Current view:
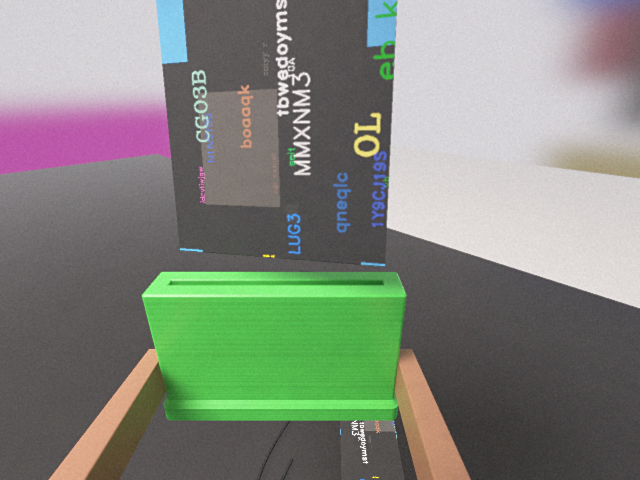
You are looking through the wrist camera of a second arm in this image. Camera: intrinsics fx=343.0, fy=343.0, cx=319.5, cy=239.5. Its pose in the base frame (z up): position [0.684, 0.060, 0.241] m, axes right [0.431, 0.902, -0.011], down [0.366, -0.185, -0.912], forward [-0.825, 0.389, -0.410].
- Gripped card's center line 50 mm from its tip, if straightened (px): (260, 21)
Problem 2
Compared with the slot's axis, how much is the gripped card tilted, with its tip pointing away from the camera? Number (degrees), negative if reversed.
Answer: -11
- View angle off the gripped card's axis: 74°
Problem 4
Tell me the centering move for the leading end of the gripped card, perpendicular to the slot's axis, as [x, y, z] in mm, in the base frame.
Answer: [-0.8, 0.3, 0.0]
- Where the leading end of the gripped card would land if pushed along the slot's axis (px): (276, 284)
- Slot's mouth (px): (276, 282)
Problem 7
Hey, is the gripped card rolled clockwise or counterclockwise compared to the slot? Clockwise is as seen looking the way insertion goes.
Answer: Clockwise
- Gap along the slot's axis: 7.7 mm
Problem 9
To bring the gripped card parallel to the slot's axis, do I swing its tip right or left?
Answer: Right
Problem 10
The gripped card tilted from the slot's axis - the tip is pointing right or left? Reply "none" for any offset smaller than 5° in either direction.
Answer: none
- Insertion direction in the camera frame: [0.00, 0.91, 0.41]
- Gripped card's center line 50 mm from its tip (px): (267, 33)
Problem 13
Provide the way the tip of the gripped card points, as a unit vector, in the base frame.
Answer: [0.17, -0.09, -0.98]
